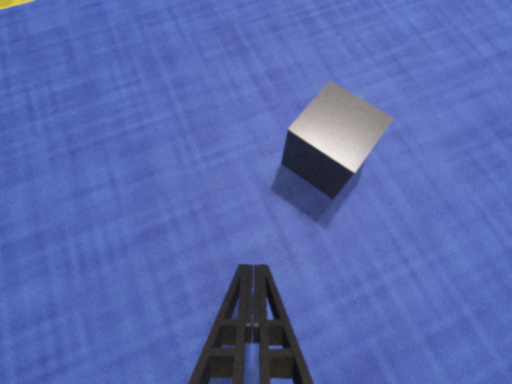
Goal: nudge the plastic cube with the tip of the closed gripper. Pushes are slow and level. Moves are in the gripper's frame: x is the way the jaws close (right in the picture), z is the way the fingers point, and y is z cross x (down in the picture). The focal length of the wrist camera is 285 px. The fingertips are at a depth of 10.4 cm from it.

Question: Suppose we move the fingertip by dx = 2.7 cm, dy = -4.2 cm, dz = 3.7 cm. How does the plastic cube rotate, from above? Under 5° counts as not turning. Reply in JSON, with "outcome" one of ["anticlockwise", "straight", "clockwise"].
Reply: {"outcome": "clockwise"}
